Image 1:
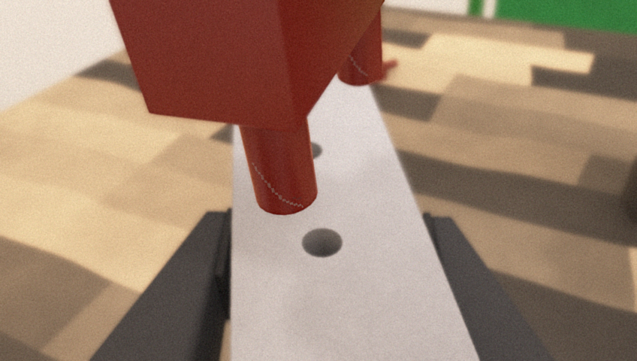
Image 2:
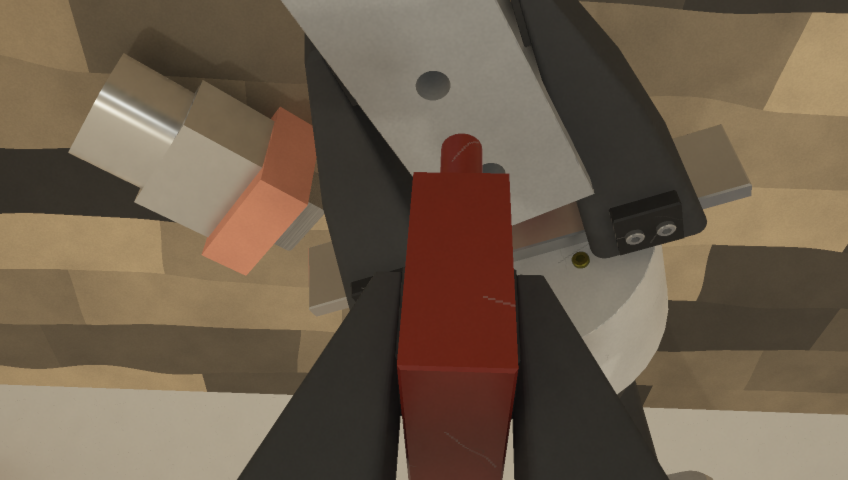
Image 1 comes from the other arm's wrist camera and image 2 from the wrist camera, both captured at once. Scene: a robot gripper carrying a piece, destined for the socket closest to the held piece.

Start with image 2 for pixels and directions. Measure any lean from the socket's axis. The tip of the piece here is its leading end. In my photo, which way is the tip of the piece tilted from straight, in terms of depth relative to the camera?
Toward the camera
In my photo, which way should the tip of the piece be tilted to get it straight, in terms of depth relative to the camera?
Away from the camera
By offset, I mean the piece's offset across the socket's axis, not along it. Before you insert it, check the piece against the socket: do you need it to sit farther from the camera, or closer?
Farther
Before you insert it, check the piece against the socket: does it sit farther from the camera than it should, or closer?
Closer
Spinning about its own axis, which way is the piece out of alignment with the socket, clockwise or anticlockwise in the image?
It's out clockwise.
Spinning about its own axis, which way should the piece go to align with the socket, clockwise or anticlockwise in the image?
It should go anticlockwise.
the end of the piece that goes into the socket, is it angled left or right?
right
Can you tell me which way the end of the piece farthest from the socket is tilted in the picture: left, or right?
Left
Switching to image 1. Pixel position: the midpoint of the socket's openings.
(333, 306)
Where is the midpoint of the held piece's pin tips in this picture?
(329, 128)
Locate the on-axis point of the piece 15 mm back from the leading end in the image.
(316, 18)
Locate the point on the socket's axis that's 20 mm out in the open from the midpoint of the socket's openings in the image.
(333, 210)
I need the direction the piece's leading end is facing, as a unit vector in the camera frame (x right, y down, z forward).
[0.10, 0.77, 0.62]
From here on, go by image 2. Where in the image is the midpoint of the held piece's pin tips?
(460, 204)
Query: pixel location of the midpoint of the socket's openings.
(463, 132)
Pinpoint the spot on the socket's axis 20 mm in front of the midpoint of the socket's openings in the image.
(470, 195)
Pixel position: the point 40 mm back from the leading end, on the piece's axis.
(456, 400)
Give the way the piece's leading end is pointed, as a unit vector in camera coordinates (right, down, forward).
[0.05, -0.74, 0.67]
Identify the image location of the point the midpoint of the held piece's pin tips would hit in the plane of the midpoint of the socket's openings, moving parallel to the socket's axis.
(451, 112)
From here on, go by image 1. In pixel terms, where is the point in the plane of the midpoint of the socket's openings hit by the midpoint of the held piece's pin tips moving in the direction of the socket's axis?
(330, 275)
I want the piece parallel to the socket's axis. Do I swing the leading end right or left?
Left
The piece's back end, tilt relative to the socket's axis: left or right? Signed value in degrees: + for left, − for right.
+5
